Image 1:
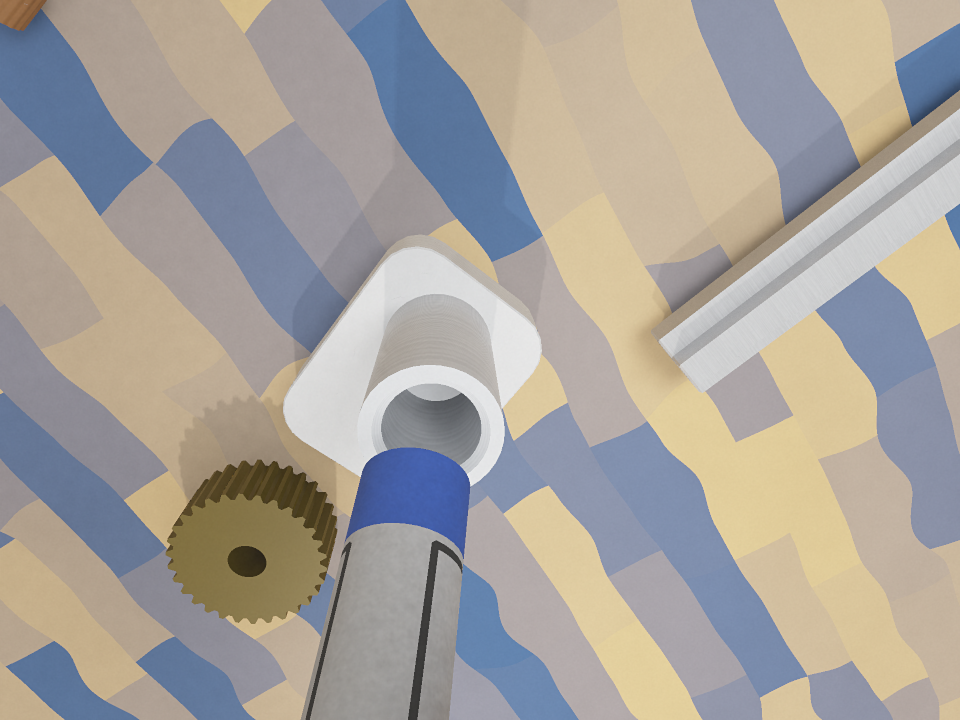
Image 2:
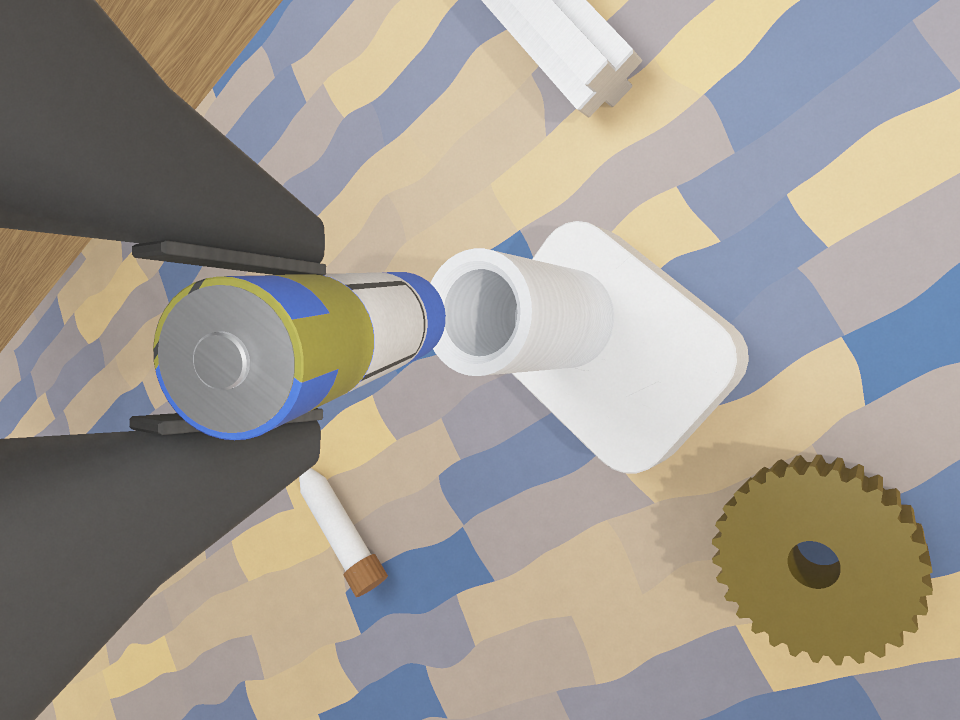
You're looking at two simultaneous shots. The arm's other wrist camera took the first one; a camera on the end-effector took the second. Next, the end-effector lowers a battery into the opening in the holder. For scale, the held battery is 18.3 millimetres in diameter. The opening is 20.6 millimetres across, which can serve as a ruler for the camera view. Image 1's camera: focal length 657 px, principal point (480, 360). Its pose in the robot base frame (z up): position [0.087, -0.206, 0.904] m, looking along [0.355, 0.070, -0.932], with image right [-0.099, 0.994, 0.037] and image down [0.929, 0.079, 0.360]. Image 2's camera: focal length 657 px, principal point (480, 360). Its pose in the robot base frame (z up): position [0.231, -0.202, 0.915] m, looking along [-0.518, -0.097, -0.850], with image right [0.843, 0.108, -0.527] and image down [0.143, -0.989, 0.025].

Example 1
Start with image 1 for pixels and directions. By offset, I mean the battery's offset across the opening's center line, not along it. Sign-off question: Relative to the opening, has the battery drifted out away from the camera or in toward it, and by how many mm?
In toward the camera, 2.8 mm

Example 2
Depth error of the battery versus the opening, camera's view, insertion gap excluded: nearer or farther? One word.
nearer

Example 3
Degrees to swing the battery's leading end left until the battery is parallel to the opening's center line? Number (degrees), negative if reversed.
4

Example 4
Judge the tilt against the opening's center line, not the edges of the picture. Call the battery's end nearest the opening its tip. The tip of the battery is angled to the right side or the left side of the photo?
It is angled to the right side.

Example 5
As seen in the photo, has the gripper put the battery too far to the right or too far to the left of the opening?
It has put it too far to the left.

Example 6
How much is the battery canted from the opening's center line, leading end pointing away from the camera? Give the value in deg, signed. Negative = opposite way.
-21

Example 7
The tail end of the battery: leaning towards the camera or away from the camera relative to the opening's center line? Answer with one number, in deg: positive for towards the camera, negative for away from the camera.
-21
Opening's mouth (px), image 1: (431, 433)
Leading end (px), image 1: (416, 481)
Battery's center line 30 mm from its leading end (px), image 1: (385, 661)
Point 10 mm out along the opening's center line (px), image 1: (429, 458)
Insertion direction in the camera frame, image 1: [-0.04, -0.36, 0.93]
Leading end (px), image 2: (403, 316)
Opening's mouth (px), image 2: (475, 312)
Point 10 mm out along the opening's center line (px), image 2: (450, 310)
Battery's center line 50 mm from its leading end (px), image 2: (288, 344)
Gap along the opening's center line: 23.0 mm
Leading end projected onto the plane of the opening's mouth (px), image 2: (464, 319)
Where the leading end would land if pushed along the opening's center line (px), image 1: (422, 420)

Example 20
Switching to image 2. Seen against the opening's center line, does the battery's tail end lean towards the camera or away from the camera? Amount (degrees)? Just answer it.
Towards, 21°

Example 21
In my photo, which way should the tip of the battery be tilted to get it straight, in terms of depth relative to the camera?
Toward the camera
